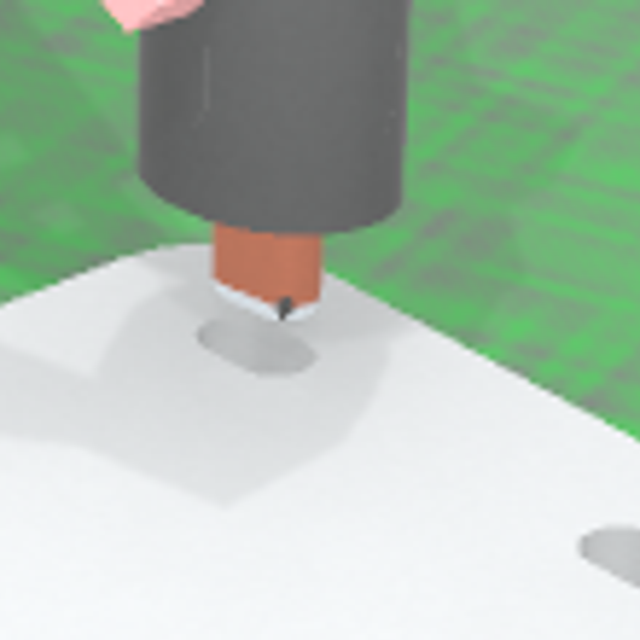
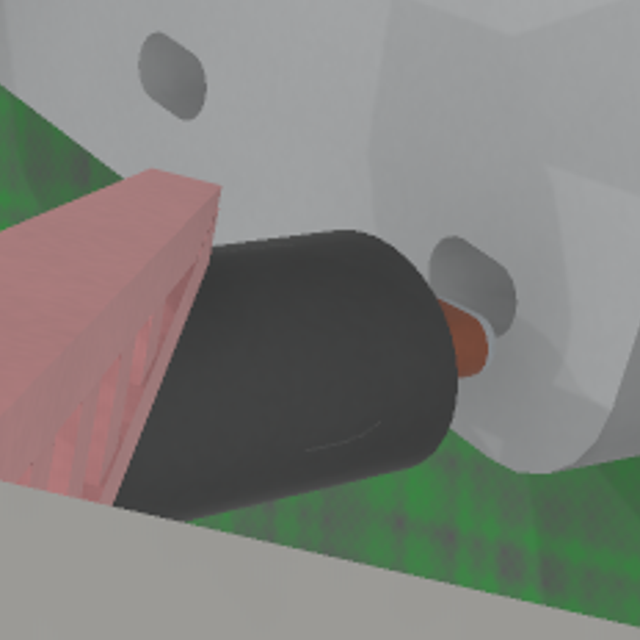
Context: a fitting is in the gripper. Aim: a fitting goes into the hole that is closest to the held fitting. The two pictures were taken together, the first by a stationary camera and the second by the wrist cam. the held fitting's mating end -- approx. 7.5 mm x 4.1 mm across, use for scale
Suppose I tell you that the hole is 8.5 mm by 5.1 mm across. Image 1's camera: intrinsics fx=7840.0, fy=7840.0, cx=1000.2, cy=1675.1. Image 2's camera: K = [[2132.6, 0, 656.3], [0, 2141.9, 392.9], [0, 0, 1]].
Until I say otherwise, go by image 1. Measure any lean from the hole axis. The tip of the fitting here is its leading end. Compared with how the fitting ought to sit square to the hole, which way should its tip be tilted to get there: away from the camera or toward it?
Away from the camera
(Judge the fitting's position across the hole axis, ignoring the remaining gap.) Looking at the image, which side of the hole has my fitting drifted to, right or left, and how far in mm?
Right, 0.6 mm
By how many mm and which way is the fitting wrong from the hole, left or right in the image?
0.6 mm right
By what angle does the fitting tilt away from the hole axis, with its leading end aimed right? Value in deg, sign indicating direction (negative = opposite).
-2
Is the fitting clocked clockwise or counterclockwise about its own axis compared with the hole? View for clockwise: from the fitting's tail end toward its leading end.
Counterclockwise
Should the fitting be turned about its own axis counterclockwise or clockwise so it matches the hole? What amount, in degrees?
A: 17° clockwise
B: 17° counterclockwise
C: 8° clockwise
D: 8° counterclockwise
C
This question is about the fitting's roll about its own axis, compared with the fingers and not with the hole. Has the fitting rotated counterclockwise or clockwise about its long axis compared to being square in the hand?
Counterclockwise
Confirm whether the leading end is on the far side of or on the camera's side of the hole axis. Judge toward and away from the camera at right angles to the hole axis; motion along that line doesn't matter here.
Far side
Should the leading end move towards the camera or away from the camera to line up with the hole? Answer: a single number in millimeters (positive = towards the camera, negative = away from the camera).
2.8
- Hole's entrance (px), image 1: (256, 346)
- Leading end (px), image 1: (266, 299)
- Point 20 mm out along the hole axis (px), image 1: (252, 44)
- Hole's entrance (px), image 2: (471, 286)
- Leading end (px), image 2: (460, 333)
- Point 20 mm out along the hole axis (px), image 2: (223, 312)
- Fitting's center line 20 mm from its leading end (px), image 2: (204, 379)
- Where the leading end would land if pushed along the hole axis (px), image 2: (479, 330)
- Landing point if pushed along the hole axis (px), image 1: (266, 324)
